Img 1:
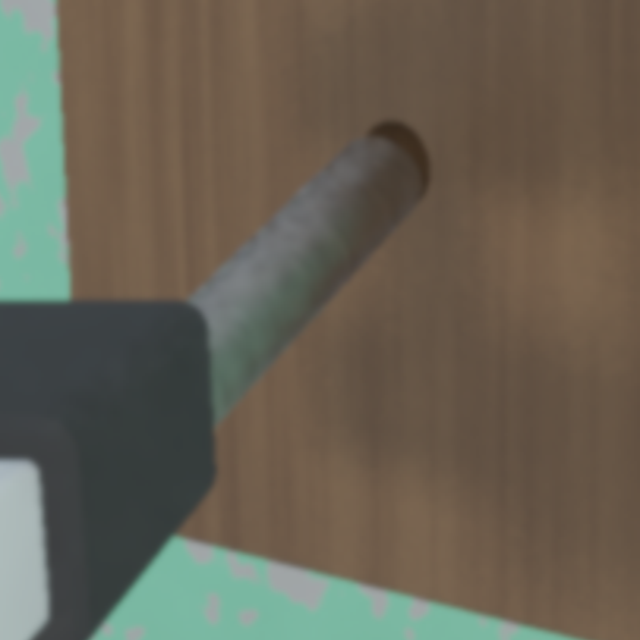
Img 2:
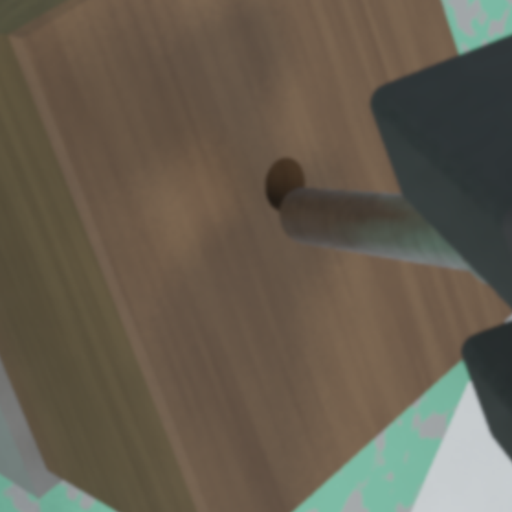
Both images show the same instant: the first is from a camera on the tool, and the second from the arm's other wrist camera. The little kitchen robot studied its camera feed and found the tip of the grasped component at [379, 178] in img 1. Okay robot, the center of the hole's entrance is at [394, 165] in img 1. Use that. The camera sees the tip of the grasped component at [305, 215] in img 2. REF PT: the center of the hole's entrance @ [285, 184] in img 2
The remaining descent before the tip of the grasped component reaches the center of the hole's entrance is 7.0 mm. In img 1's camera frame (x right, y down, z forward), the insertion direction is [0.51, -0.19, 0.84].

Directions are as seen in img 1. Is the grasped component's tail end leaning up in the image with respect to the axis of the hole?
No

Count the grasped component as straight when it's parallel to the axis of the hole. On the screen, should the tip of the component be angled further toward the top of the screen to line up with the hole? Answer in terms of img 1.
No

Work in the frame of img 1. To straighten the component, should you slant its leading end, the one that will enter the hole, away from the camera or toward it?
toward

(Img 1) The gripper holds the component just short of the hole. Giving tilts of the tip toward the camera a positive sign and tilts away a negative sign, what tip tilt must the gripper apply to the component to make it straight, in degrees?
+11°

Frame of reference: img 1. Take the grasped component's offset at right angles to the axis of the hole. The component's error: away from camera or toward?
Toward the camera.

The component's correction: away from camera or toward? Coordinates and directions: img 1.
Away from the camera.

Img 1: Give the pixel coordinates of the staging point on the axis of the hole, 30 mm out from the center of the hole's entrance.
[79, 228]

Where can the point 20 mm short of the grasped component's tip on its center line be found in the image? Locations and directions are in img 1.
[248, 313]

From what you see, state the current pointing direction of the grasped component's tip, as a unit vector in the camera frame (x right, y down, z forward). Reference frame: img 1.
[0.26, -0.47, 0.84]

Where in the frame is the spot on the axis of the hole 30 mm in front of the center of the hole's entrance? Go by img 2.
[506, 228]

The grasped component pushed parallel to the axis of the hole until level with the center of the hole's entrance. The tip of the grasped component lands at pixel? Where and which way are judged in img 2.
[261, 206]

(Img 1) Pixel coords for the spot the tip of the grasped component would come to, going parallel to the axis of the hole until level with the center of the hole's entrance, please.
[442, 165]

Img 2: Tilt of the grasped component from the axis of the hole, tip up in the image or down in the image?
Down

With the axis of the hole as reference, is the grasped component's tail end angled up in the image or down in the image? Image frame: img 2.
Up
